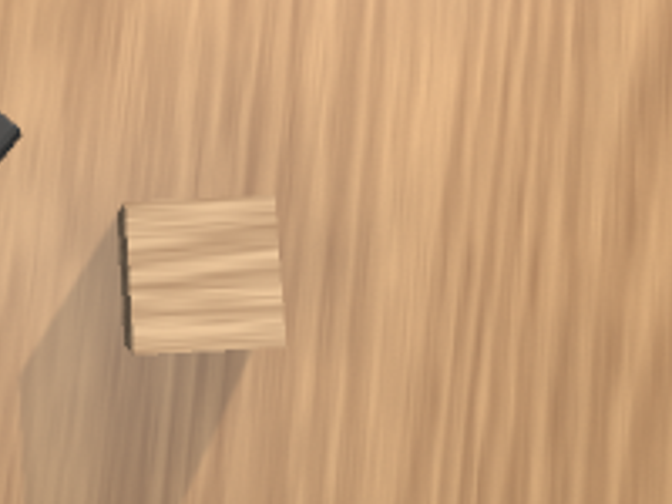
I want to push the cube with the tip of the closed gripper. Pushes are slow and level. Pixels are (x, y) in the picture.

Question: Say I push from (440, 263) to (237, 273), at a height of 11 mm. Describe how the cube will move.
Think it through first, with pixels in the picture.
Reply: In the picture, it goes mostly left.
The center of mass is at (195, 275).
The push's line passes through the center of mass.
Pushing left, through the center of mass, slides it with almost no turn.
Answer: It slides along with almost no turn.
